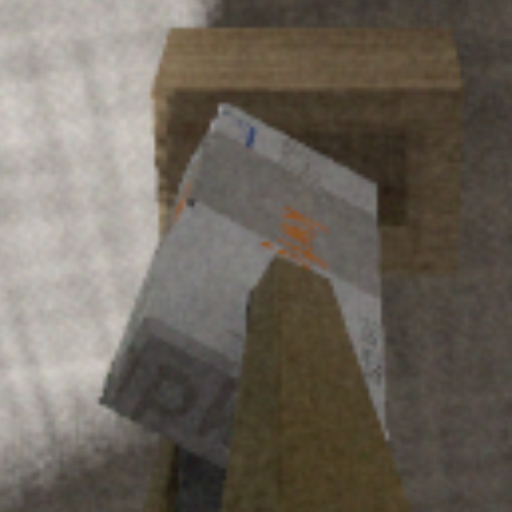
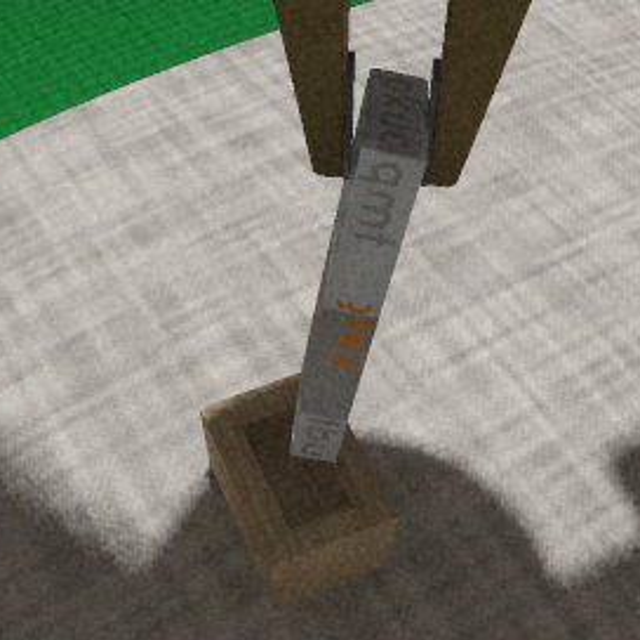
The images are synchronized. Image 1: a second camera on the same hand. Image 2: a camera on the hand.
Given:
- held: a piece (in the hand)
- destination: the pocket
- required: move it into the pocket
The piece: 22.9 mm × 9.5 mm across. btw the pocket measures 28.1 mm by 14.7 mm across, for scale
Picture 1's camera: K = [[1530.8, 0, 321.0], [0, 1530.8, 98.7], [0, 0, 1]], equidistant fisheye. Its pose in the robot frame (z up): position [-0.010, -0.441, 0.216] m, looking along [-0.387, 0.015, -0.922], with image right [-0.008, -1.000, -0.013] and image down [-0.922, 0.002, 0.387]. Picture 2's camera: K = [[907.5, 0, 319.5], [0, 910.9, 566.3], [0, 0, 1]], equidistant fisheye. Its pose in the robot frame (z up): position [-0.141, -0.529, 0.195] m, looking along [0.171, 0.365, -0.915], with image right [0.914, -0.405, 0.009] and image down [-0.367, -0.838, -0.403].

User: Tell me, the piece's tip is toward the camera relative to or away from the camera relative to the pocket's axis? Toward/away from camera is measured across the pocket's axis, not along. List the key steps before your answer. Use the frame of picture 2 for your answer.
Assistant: Picture 2: tip at [316, 417], pocket at [295, 460]
Picture 1: tip at [283, 171], pocket at [308, 186]
Let g be the gap along the axis, d the offset away from picture 2's camera, and s the offset to the right in picture 2
s ≈ 4.7 mm
In picture 2 it looks 8.9 mm out along the axis: 0.51 g + 0.86 d - 0.02 s = 8.9
In picture 1 it looks -1.8 mm out along the axis: 0.44 g - 0.31 d - 0.84 s = -1.8
Solving: g = 8.6 mm, d = 5.3 mm
Final answer: Away
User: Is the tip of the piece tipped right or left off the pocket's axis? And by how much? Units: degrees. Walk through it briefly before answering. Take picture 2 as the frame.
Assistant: Tip at [316, 417]
50 mm back along its center line: [362, 242]
If it were straight, that would be at [318, 254]
The difference has a component of 44.4 px right
At about 5.96 px/mm, that's 44.4 / 5.96 = 7.4 mm
Its back end leans asin(7.4 / 50) = 9° that way, so its tip points left
Final answer: 9° left
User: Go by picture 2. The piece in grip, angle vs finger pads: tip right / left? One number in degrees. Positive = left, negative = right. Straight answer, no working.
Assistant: +8
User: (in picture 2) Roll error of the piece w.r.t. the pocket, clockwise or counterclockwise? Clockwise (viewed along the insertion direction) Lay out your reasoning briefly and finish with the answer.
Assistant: Across its tip, its midline runs from [299, 414] to [334, 420]
Matched to the pocket, that would run from [300, 421] to [332, 413]
So it's rolled about 30° clockwise
Final answer: Clockwise
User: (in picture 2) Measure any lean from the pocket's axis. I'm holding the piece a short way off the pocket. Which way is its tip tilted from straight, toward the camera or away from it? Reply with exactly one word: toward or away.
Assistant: toward
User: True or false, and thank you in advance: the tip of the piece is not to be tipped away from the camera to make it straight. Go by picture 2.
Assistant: False
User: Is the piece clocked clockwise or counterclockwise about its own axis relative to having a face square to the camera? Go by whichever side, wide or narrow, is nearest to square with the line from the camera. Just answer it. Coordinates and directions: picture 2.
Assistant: Counterclockwise
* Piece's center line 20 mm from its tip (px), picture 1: [275, 217]
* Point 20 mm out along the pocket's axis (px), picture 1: [304, 254]
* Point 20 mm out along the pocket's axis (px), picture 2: [293, 409]
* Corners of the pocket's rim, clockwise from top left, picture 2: [240, 421], [300, 399], [353, 500], [289, 525]
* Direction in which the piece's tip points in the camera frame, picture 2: [-0.16, 0.47, 0.87]
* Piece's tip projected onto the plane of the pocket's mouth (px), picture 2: [316, 439]
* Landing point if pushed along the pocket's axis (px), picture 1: [285, 144]
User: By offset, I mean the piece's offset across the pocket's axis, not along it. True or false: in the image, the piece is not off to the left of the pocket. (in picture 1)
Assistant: False
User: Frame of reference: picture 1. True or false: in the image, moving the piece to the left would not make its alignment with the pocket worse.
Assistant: False
